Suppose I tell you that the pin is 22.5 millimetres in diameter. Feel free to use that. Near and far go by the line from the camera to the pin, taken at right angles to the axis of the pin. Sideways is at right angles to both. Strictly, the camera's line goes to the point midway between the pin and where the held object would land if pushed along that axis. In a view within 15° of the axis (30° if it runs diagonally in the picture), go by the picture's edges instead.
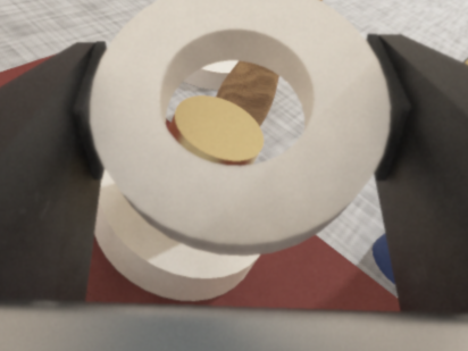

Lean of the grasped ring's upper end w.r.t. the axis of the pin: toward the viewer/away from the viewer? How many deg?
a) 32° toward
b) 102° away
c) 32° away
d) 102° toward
a
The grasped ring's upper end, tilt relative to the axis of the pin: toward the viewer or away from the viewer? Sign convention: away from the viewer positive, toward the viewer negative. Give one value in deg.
-32
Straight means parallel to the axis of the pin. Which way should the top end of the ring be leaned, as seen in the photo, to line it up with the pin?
Right
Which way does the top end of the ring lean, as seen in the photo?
Left
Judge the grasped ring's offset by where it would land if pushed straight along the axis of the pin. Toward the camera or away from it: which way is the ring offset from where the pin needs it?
Toward
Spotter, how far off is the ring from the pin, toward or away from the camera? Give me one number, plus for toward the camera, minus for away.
+19 mm
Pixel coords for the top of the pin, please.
[219, 125]
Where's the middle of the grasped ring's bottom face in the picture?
[233, 119]
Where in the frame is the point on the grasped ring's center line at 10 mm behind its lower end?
[234, 93]
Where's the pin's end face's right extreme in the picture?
[262, 146]
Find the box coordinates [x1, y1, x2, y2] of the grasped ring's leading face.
[105, 14, 370, 256]
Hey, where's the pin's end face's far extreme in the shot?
[231, 102]
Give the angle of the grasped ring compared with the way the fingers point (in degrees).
69°
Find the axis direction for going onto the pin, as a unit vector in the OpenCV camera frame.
[-0.29, 0.76, 0.58]
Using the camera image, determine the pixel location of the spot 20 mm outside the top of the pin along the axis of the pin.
[251, 57]
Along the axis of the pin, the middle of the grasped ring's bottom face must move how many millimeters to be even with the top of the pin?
17 mm
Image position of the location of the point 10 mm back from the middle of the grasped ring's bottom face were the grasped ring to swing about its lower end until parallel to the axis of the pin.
[254, 76]
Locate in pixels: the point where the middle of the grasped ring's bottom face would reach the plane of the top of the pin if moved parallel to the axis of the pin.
[204, 180]
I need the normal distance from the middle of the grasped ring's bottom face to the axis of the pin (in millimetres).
19 mm
